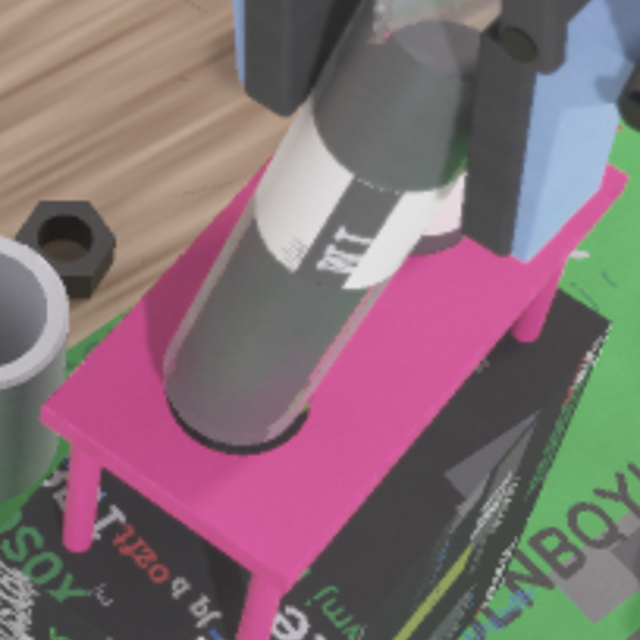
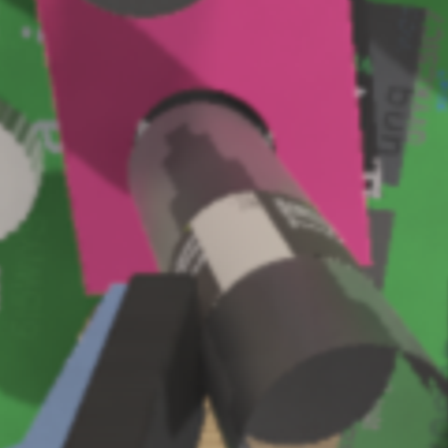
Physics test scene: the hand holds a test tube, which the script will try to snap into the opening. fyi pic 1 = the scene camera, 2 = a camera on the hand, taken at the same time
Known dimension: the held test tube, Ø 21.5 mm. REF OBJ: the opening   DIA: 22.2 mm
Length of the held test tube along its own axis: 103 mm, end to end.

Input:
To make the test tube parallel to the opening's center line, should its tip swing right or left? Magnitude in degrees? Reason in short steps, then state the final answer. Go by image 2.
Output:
Tip at (199, 171)
50 mm back along its center line: (255, 273)
If it were straight, that would be at (187, 302)
The difference has a component of 64.8 px right
At about 8.25 px/mm, that's 64.8 / 8.25 = 7.9 mm
Its rear end leans asin(7.9 / 50) = 9° that way, so its tip points left
Answer: Right, 9°
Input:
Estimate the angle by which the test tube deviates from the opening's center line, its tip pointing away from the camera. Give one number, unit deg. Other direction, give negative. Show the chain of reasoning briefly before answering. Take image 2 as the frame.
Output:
Tip at (199, 171)
50 mm back along its center line: (255, 273)
If it were straight, that would be at (187, 302)
The difference has a component of 31.7 px closer to the camera
At about 7.54 px/mm, that's 31.7 / 7.54 = 4.2 mm
Its rear end leans asin(4.2 / 50) = 5° that way, so its tip points farther from the camera
Answer: 5
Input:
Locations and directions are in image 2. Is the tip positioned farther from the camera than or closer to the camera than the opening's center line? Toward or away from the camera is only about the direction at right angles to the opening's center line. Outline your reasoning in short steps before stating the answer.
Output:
Image 2: tip at (199, 171), opening at (204, 157)
Image 1: tip at (231, 382), opening at (238, 390)
Let g be the gap along the axis, d the offset away from image 2's camera, and s the offset to the right in image 2
s ≈ -0.7 mm
In image 2 it looks 2.2 mm out along the axis: 0.31 g + 0.95 d = 2.2
In image 1 it looks 1.1 mm out along the axis: 0.5 g - 0.68 d - 0.53 s = 1.1
Solving: g = 3.2 mm, d = 1.3 mm
Answer: Farther
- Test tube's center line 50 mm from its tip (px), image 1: (330, 222)
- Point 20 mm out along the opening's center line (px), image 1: (252, 322)
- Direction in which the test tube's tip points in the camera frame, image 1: [-0.14, 0.44, 0.89]
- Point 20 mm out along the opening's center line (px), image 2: (201, 201)
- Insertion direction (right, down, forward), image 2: [-0.10, -0.40, 0.91]
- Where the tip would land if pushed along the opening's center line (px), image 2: (199, 164)
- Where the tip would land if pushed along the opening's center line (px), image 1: (229, 392)
